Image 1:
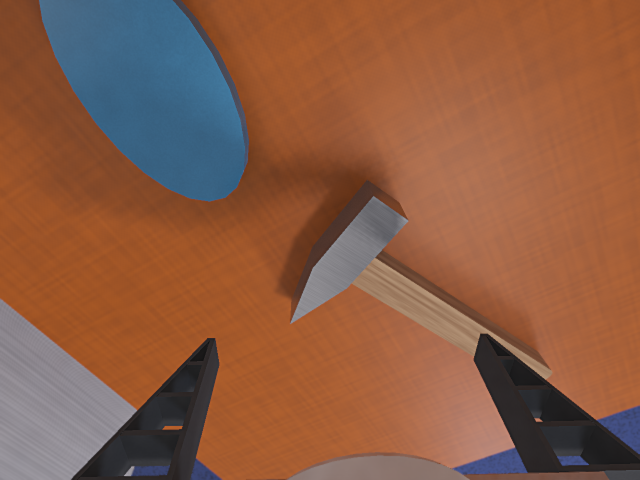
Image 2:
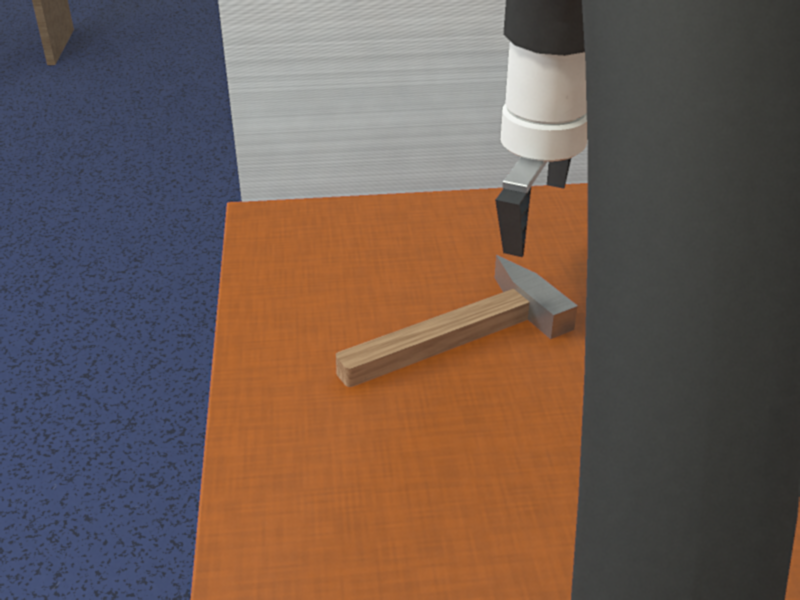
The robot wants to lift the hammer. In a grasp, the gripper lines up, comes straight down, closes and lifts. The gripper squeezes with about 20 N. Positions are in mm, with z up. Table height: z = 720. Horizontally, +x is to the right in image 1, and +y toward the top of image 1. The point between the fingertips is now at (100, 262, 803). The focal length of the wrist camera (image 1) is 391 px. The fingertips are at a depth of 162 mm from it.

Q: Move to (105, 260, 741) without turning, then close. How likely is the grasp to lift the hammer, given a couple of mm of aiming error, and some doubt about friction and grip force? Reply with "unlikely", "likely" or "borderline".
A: borderline
